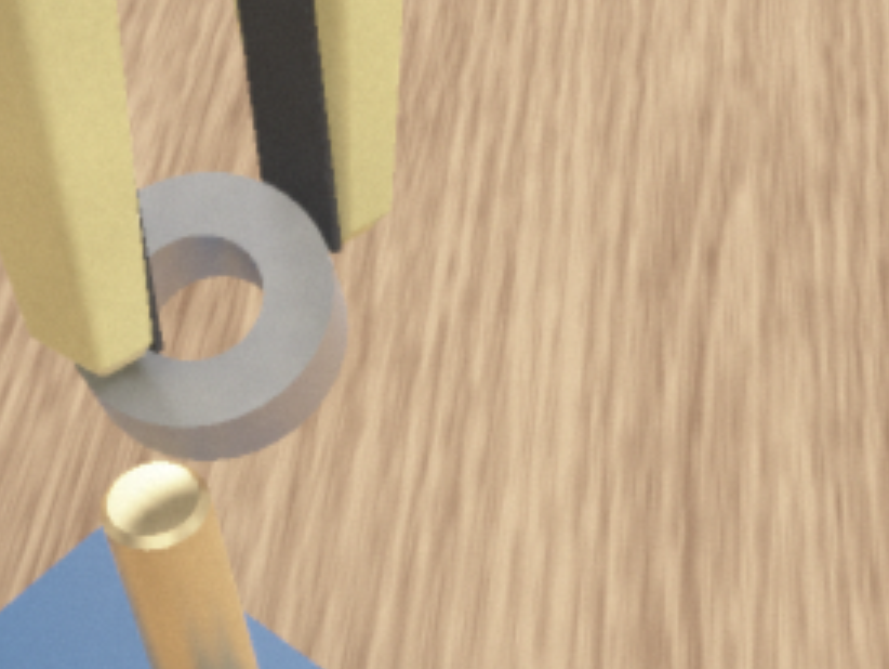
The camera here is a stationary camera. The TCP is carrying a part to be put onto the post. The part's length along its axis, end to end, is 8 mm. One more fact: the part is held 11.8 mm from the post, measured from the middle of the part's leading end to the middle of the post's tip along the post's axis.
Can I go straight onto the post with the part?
Not yet. Swing the part's back end 6.4° to the right and 18.3° away from the viewer, pivoting on its leading end. Move the part 9.2 mm to the left and 5.9 mm toward the viewer. Then slide it straight on.
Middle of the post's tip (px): (153, 499)
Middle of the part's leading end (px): (216, 336)
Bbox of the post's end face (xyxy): [107, 463, 199, 536]
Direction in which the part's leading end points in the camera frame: [0.18, 0.33, 0.93]
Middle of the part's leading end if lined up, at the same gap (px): (126, 412)
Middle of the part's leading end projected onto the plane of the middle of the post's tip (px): (238, 425)
